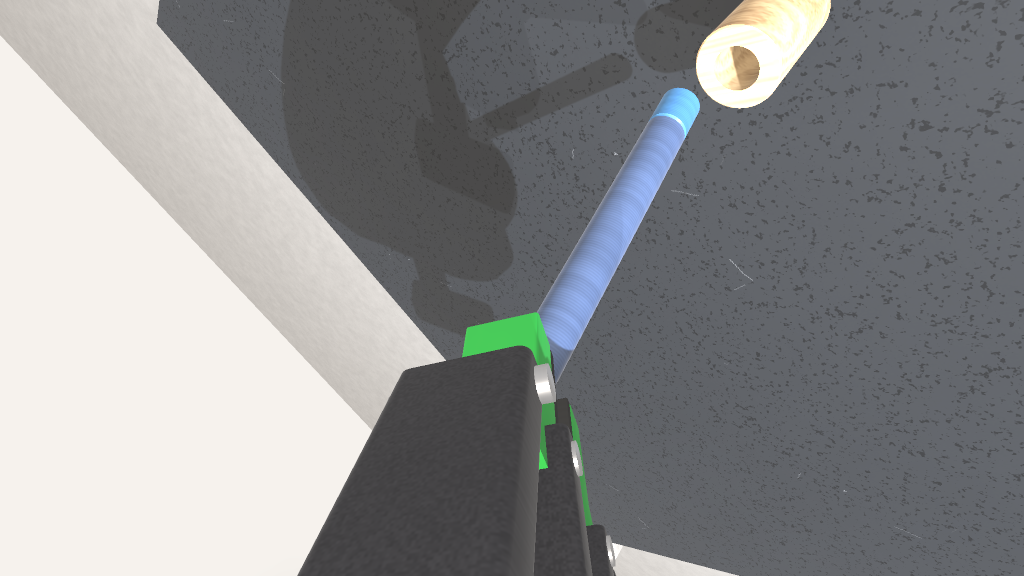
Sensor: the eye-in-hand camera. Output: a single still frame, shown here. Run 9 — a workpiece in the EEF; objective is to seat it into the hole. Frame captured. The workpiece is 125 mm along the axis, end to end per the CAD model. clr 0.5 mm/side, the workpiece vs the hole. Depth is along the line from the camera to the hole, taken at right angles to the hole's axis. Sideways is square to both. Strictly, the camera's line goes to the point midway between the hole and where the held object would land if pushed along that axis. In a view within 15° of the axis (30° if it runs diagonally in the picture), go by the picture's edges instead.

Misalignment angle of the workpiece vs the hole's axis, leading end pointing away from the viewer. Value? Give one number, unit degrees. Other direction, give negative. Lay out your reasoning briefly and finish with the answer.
If it were straight, the workpiece would be seen about 35° from end-on
It's seen about 38° from end-on
Its tail end leans 38 - 35 = 3° away from the viewer, so its leading end points toward the viewer
Final answer: -3
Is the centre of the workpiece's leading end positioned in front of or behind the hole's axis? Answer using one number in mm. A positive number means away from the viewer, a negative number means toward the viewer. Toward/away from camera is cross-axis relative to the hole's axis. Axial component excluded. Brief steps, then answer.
Leading end at [681, 102], hole at [736, 68]
Gap along the axis ≈ 3.4 mm
Pushed straight in, it lands at [687, 96]
Its miss has a component of 52.8 px away from the viewer
Scale that way ≈ 3.84 px/mm
Offset = 52.8 / 3.84 = 13.8 mm
Final answer: 13.8
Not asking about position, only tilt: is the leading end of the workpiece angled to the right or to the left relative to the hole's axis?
Left
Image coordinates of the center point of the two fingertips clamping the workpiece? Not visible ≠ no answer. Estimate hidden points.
[526, 383]
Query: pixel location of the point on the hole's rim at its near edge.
[752, 51]
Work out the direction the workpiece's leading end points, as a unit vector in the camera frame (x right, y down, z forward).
[0.47, -0.74, 0.49]
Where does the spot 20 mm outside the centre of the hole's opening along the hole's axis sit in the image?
[701, 108]
